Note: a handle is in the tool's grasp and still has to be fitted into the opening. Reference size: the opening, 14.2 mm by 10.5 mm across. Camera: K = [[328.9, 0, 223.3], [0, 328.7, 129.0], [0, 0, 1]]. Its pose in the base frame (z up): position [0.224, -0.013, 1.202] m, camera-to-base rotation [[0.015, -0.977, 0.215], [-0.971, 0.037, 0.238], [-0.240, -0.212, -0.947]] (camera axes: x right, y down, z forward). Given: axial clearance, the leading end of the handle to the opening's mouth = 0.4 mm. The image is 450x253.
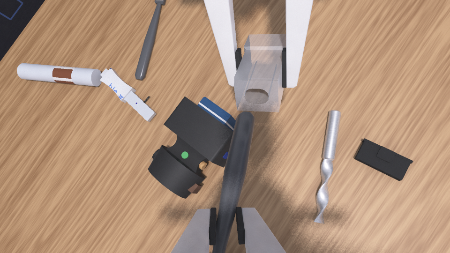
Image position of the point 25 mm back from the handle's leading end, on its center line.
(240, 144)

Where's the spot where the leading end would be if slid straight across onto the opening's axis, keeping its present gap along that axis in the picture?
(256, 96)

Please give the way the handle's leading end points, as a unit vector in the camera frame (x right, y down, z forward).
[0.19, -0.70, 0.69]

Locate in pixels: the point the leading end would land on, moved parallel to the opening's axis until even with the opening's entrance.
(246, 113)

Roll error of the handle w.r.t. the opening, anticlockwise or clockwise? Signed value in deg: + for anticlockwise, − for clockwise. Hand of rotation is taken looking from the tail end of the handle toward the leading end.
-6.7

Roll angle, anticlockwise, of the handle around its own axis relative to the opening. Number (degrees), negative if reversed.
-6.7

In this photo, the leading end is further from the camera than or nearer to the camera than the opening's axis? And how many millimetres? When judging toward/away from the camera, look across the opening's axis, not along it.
14 mm further

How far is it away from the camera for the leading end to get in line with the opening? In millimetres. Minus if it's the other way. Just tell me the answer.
-14

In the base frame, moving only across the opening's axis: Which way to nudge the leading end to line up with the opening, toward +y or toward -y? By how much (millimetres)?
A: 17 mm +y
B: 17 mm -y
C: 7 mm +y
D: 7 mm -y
D

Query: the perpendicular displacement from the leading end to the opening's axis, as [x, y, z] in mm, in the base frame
[7.3, -7.3, 10.5]

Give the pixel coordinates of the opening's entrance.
(256, 96)

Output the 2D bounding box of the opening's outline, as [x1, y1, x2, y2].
[244, 88, 268, 103]

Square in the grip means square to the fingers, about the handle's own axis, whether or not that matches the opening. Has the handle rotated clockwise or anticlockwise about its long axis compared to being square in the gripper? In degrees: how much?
0.9° anticlockwise

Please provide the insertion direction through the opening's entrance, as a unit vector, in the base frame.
[0.79, -0.09, -0.61]

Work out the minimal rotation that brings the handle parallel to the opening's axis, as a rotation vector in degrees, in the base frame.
[-1, 4, -2]

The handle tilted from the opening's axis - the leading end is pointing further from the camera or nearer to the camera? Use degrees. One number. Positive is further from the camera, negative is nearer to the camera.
-3.2

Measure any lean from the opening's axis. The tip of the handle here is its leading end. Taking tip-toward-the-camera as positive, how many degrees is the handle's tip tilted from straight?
3.2 degrees

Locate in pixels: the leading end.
(246, 114)

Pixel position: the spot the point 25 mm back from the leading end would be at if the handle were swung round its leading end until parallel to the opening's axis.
(237, 142)

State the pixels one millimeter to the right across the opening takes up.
1.8

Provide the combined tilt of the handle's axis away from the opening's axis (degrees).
5.3
